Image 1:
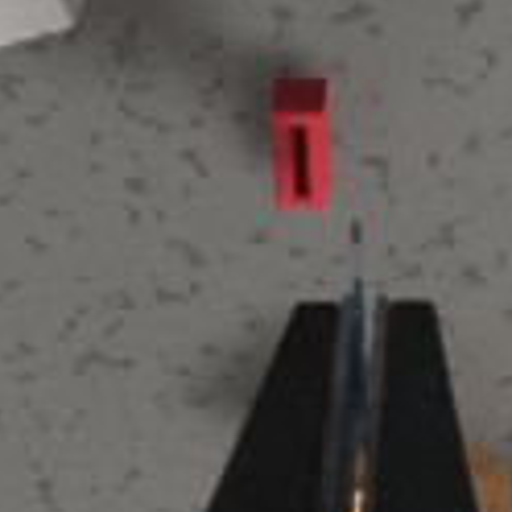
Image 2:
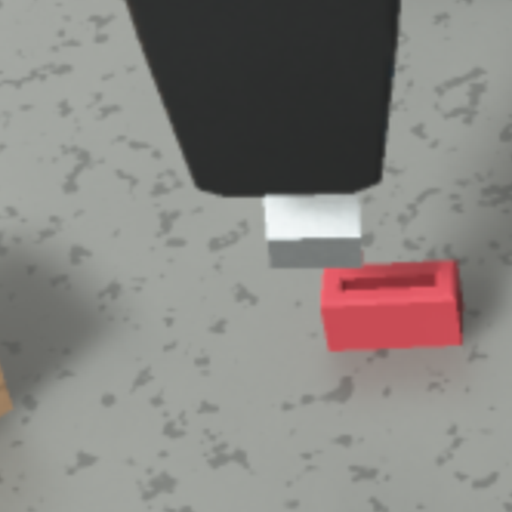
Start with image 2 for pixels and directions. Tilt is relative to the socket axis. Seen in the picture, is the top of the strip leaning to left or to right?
right
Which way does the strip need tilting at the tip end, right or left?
Right
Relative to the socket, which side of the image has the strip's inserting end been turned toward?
Left
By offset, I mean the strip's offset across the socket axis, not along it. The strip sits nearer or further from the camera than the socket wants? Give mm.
Nearer, 5.2 mm.
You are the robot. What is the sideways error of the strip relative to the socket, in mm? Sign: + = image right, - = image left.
-6.3 mm
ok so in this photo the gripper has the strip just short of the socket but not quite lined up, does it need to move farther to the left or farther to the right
farther to the right
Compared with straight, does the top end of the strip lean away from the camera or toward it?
toward
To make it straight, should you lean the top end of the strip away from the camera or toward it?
away
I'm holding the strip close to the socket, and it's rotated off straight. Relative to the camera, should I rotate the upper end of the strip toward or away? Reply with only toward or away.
away
